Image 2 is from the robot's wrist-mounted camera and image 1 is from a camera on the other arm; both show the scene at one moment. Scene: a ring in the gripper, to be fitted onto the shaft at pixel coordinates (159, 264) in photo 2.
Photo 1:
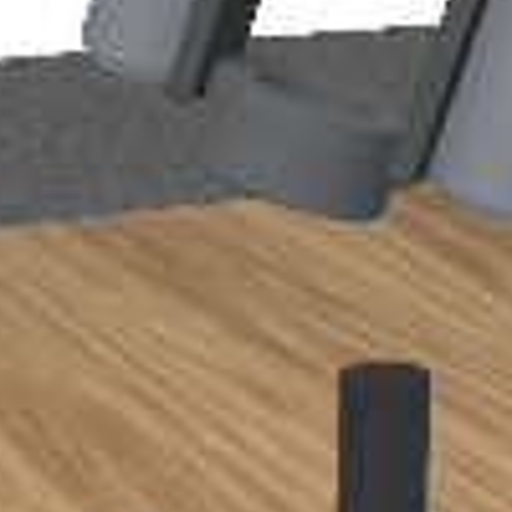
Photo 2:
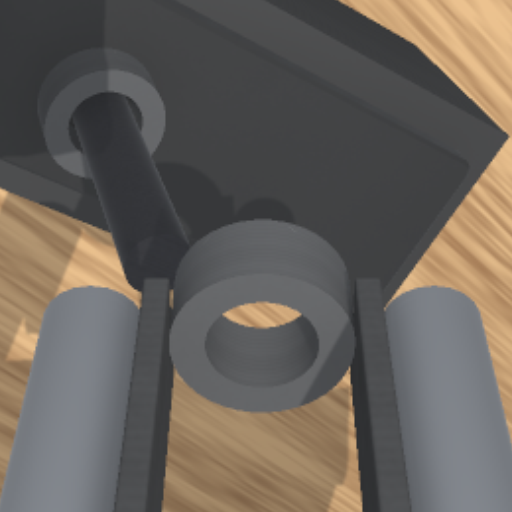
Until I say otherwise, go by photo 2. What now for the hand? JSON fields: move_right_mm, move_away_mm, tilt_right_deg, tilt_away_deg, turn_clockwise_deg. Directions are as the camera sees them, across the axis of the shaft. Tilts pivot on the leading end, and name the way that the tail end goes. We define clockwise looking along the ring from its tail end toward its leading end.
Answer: {"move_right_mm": -9.1, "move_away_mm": 6.7, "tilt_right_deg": 18, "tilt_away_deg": 1, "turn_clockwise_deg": 0}
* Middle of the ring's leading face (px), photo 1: (286, 181)
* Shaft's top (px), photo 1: (385, 375)
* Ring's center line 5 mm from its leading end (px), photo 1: (304, 127)
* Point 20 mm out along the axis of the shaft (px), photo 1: (389, 159)
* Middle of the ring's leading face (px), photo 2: (262, 287)
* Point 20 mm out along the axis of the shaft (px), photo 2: (202, 376)
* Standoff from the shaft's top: 20 mm
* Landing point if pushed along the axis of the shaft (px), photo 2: (211, 188)
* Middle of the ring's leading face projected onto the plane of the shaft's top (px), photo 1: (284, 398)
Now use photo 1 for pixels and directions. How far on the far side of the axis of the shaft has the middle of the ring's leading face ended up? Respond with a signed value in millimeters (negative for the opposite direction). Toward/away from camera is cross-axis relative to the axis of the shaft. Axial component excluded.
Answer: -7
